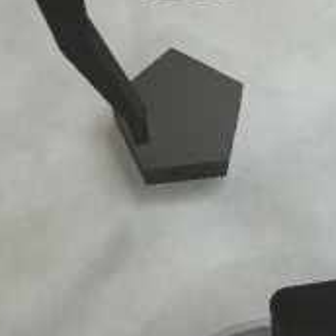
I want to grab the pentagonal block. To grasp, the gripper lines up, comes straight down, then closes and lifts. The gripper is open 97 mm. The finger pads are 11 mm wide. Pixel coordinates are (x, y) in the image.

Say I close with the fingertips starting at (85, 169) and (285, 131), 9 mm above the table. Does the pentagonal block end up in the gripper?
Yes
